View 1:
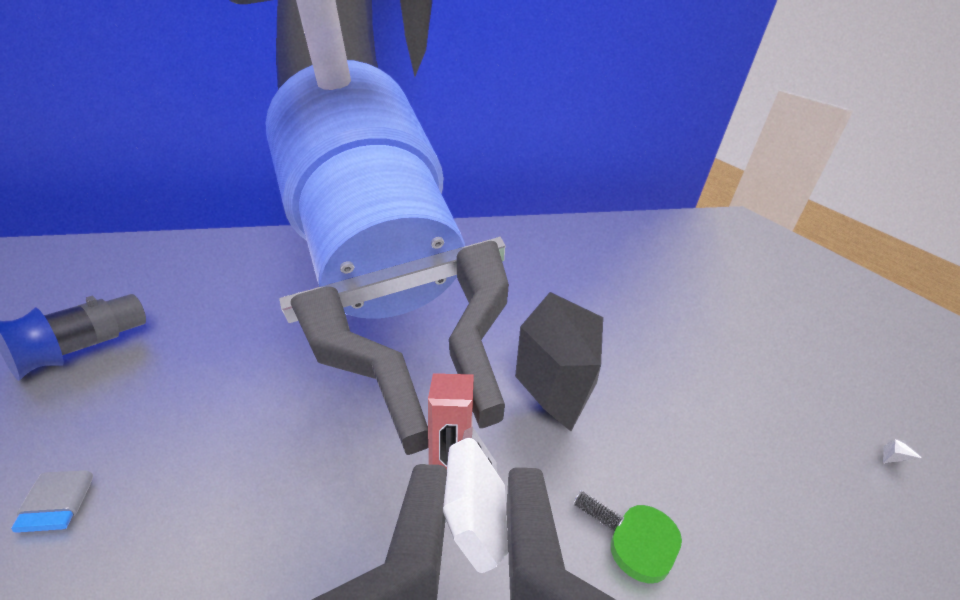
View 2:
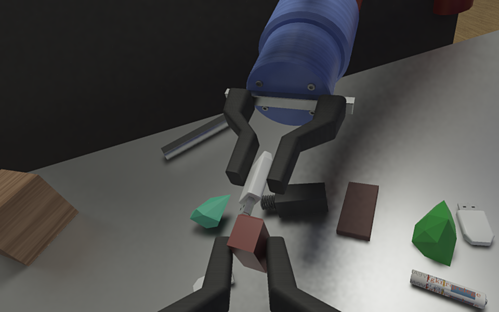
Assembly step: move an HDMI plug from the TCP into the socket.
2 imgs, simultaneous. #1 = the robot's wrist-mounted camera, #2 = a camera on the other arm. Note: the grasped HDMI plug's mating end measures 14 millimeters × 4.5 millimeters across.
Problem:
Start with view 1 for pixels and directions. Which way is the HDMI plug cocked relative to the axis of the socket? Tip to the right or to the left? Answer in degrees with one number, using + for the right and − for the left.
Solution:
0
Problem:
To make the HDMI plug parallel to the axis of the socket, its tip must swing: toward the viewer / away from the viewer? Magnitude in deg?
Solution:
Toward, 1 degree
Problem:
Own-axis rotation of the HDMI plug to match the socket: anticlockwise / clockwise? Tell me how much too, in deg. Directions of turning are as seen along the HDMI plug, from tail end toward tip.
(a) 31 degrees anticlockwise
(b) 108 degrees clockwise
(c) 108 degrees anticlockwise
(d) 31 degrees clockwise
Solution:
d
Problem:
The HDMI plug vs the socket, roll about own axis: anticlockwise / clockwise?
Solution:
Anticlockwise
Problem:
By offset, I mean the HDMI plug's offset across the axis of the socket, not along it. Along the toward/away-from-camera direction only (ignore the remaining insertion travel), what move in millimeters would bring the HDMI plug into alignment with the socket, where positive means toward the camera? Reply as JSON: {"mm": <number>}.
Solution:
{"mm": -2}
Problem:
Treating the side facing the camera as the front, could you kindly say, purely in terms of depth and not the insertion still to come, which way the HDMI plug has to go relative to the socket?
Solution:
Toward the back
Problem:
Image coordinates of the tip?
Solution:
(477, 447)
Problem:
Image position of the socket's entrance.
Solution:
(448, 445)
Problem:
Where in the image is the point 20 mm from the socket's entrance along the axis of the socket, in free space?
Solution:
(442, 493)
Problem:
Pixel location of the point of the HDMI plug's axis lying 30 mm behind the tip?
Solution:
(476, 525)
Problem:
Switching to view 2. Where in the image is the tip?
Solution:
(243, 216)
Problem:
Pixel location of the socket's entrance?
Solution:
(258, 227)
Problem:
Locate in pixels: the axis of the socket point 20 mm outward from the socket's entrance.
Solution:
(269, 193)
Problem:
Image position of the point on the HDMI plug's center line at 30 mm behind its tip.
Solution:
(260, 168)
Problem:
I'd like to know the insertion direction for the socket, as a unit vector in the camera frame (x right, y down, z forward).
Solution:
[-0.33, 0.80, -0.51]
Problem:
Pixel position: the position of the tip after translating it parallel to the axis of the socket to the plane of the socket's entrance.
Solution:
(241, 222)
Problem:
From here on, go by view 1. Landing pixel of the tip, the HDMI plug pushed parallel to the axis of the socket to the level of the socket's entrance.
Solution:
(478, 441)
